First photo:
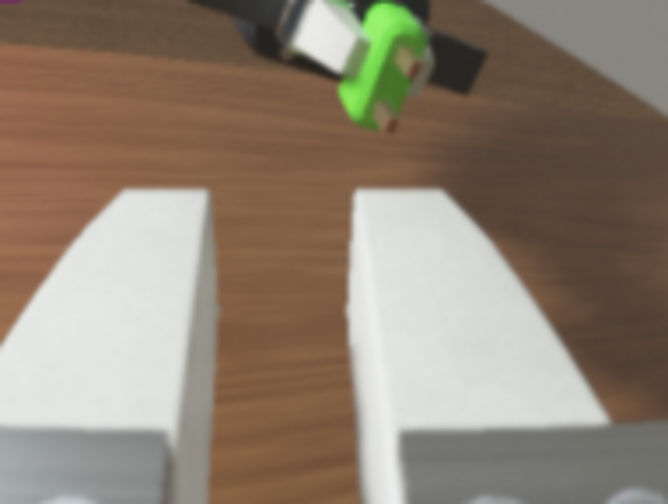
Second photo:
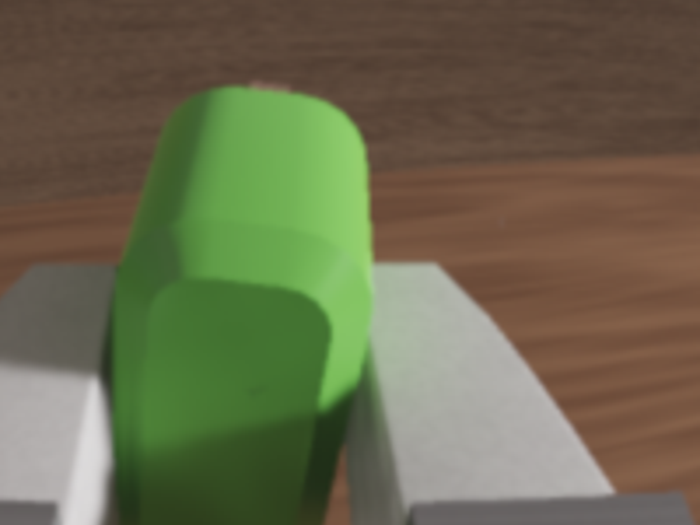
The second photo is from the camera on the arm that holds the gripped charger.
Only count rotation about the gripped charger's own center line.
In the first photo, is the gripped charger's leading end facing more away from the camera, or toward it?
toward
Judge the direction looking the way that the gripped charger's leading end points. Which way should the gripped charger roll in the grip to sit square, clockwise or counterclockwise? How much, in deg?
counterclockwise, 5°
